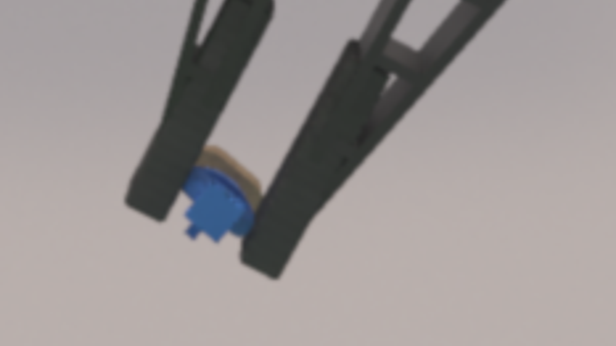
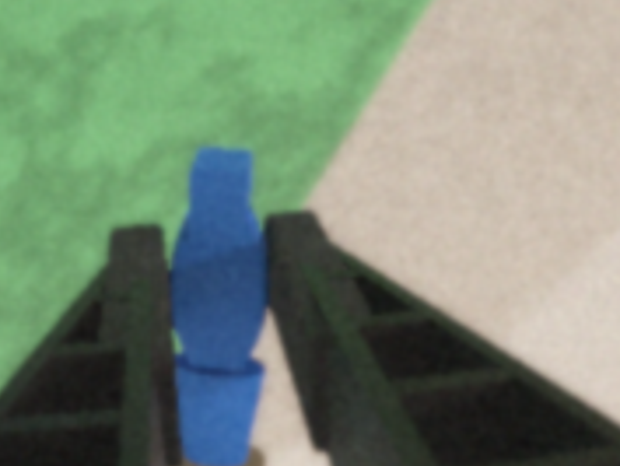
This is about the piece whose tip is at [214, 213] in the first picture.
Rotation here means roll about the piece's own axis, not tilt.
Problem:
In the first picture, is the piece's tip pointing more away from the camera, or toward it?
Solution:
Toward
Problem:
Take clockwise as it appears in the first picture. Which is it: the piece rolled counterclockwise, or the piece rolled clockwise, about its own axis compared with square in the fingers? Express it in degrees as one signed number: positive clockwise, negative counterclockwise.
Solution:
13
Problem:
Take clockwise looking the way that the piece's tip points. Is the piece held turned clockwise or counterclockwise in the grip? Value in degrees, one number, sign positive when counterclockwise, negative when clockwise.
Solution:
13
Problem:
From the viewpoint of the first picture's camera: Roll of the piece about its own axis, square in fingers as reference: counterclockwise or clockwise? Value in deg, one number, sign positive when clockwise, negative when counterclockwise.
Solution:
13
